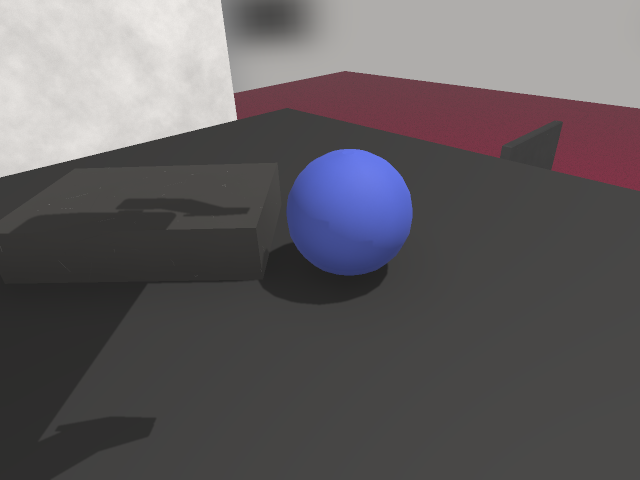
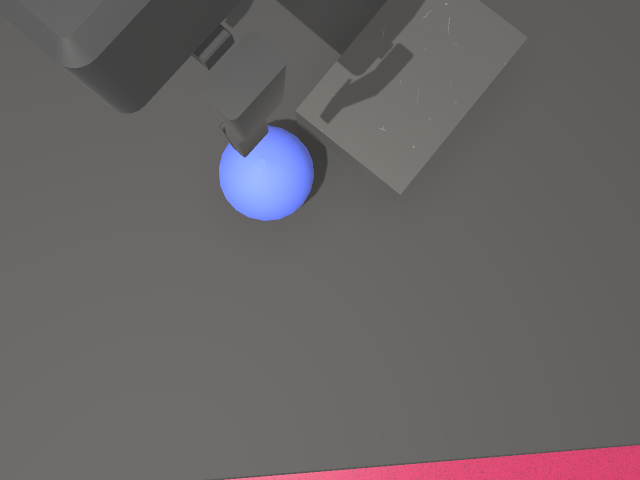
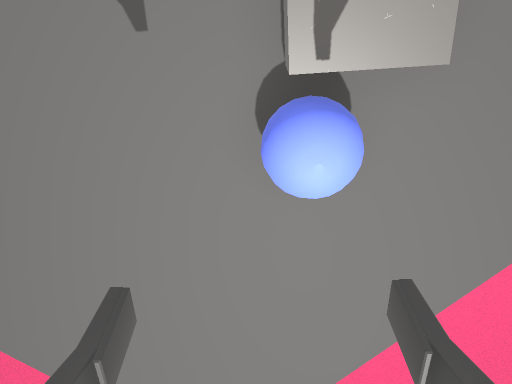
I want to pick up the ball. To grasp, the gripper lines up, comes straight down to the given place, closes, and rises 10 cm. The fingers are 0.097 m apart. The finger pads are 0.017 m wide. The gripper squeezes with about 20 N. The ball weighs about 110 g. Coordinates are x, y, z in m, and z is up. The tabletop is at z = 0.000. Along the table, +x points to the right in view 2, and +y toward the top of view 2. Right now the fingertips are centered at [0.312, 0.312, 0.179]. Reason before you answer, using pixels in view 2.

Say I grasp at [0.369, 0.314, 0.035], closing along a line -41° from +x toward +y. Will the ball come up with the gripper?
Open fingertips: [253, 100] and [350, 185]
Their height above the table: 0.035 m
Way in: clear.
The fingers overlap it by 0.023 m from their tips.
They only catch its edge, so the first finger pushes it aside.
Answer: No.
